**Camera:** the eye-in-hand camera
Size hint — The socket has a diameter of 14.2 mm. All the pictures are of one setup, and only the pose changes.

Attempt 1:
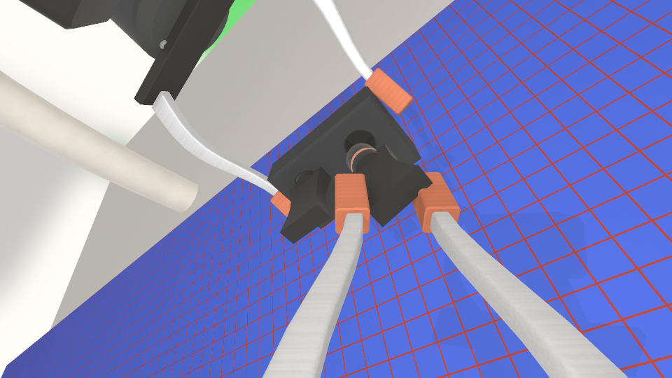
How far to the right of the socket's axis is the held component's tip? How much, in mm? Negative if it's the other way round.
-0.8
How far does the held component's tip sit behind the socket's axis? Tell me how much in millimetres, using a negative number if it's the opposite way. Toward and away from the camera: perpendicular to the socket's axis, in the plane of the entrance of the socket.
3.4
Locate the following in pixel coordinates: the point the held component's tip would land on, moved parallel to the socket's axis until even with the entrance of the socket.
(359, 152)
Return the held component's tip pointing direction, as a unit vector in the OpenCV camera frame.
[-0.17, -0.33, 0.93]

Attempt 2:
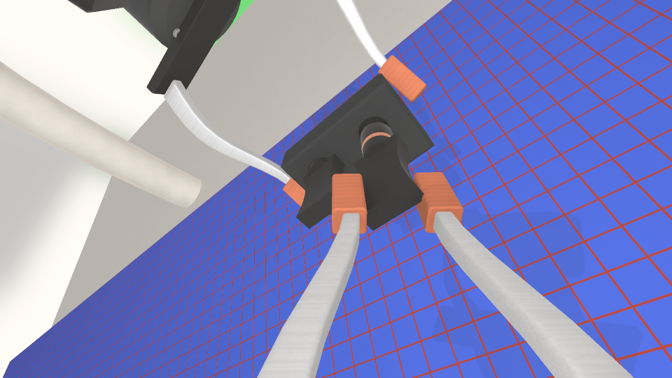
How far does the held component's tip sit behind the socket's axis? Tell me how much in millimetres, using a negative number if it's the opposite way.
-1.7
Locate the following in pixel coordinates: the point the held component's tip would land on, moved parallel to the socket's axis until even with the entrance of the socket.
(374, 128)
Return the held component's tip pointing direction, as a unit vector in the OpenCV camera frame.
[0.00, -0.57, 0.82]

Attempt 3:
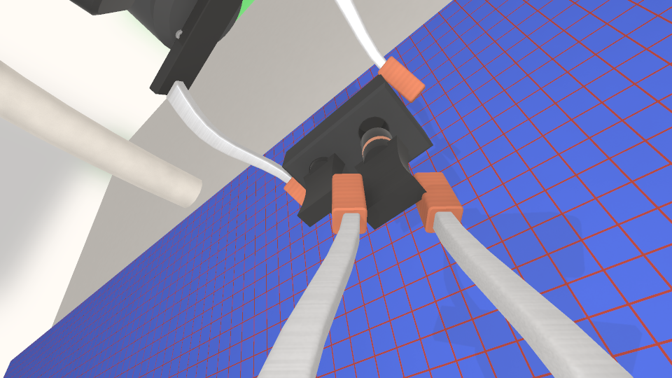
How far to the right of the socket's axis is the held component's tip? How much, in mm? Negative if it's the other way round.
0.0
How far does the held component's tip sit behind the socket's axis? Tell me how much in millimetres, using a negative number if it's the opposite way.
0.0
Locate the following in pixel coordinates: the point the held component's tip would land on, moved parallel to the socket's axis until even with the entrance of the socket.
(373, 132)
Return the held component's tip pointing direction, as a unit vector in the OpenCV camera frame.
[0.00, -0.51, 0.86]

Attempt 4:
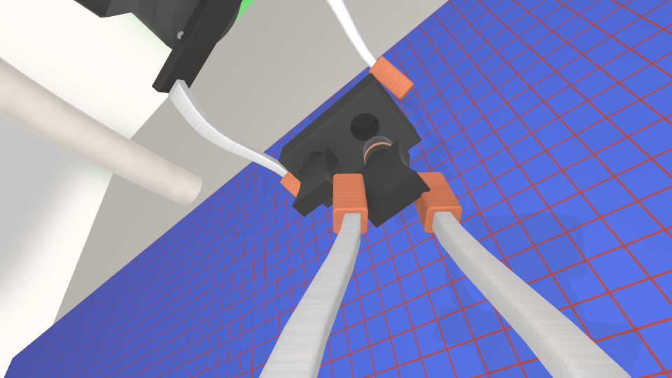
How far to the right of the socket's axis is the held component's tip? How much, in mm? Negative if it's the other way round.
3.5
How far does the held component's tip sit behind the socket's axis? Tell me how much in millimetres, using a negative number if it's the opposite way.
3.8
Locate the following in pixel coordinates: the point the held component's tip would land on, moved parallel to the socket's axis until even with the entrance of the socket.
(373, 133)
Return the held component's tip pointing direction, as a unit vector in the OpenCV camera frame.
[0.01, -0.41, 0.91]

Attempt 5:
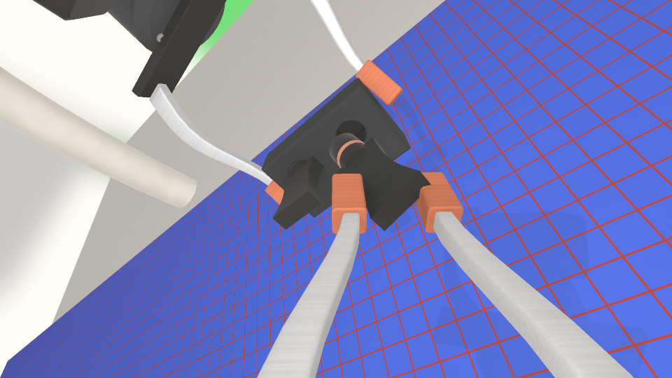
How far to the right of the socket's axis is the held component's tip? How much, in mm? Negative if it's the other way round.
-4.2
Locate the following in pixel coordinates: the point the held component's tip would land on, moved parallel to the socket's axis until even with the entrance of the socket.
(342, 135)
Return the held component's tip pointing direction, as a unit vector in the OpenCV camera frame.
[-0.34, -0.44, 0.83]
